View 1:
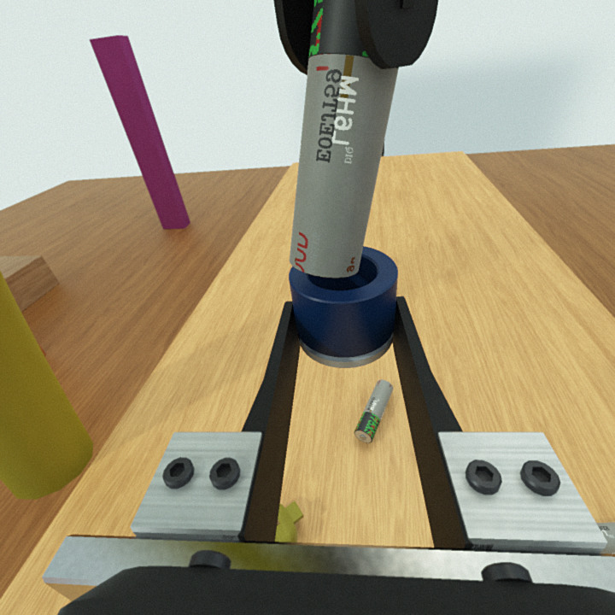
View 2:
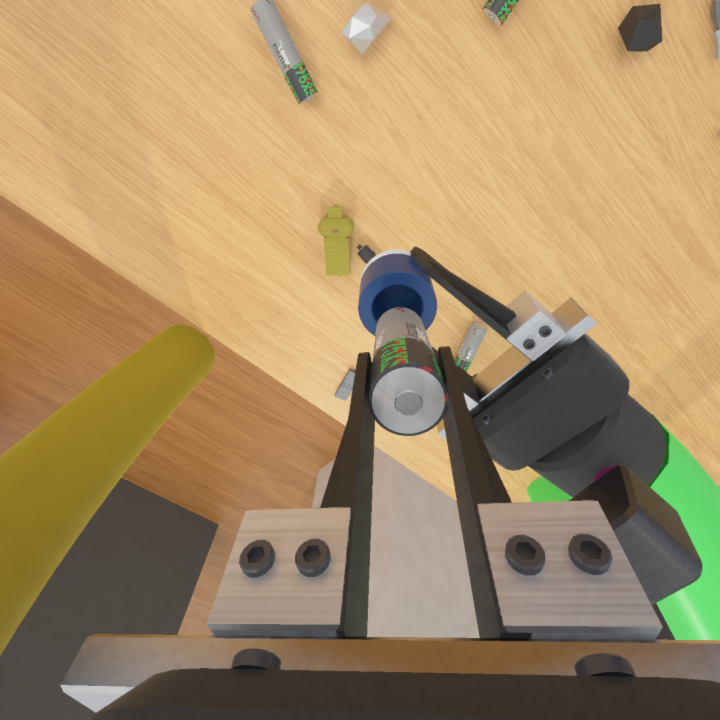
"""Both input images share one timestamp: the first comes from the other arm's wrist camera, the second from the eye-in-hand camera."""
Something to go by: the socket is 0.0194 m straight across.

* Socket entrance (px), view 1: (342, 269)
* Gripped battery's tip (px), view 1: (323, 265)
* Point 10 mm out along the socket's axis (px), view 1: (340, 237)
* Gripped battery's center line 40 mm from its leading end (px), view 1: (350, 84)
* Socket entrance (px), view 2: (397, 309)
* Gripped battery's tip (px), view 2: (399, 330)
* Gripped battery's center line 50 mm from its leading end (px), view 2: (405, 377)
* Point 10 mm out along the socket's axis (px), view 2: (398, 321)
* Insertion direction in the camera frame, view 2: [0.03, -0.57, 0.82]
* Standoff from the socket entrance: 4.7 mm
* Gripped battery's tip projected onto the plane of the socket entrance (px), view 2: (399, 324)
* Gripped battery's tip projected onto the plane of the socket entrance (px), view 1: (325, 280)
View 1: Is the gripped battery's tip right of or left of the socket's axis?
Left
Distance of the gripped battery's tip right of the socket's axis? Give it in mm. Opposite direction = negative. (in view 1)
-4.9
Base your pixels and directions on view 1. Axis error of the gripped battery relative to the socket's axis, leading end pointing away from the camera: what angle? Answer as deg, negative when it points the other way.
-11
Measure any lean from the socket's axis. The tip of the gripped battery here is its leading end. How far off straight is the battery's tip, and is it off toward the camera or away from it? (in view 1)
11°, toward the camera
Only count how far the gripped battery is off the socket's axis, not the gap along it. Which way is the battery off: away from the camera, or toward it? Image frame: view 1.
toward
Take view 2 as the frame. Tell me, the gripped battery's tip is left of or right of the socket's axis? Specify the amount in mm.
Right, 0.2 mm
